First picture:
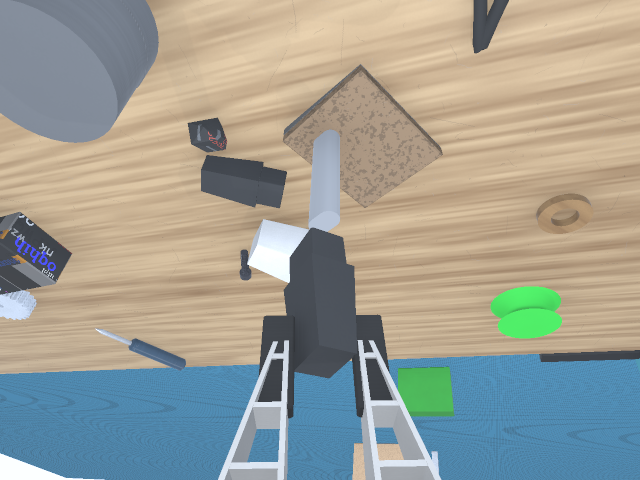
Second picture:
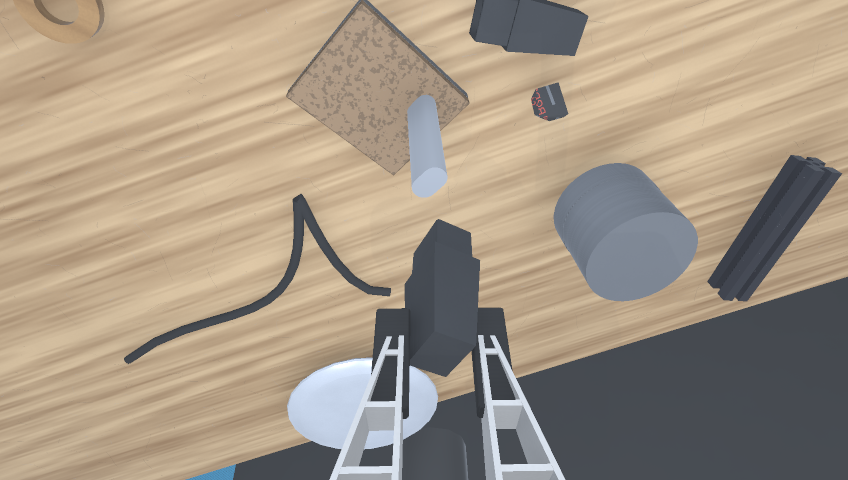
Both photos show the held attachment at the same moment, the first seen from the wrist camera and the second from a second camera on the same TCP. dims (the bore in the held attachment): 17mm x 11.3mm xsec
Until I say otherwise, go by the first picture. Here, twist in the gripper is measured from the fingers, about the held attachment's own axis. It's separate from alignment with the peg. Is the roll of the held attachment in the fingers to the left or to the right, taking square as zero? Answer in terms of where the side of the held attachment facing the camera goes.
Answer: Right
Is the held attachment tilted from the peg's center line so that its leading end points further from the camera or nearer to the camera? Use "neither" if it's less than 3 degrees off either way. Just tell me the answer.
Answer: neither
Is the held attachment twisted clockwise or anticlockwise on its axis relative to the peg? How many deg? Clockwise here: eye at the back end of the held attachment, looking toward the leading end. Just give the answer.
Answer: Anticlockwise, 16 degrees
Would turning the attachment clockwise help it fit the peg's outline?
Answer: Yes.
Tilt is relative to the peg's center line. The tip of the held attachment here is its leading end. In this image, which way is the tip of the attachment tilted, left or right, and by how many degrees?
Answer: Left, 5 degrees
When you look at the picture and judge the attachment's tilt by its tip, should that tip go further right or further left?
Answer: The tip should go further right.
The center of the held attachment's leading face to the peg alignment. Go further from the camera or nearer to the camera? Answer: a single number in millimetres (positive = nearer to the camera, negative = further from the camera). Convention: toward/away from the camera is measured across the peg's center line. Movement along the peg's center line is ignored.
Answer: -9.9
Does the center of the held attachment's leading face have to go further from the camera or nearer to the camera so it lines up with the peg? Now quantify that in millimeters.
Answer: Further, 9.9 mm
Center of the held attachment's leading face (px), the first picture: (315, 248)
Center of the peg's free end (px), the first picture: (324, 222)
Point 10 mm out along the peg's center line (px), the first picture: (323, 238)
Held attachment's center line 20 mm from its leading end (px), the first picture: (318, 289)
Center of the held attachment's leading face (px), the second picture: (441, 243)
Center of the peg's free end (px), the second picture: (429, 182)
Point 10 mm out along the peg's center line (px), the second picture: (431, 198)
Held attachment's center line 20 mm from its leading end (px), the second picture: (441, 282)
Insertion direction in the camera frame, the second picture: [-0.07, -0.65, 0.75]
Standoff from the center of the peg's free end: 24.7 mm
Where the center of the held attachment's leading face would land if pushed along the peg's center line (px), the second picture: (436, 202)
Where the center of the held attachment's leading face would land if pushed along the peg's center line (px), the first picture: (317, 205)
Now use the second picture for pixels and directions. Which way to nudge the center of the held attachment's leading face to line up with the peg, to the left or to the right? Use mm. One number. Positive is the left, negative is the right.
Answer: 2.0
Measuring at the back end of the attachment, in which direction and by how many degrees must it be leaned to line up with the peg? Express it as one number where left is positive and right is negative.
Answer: -5°
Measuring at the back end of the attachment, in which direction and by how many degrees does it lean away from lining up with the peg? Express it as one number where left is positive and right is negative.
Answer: +5°
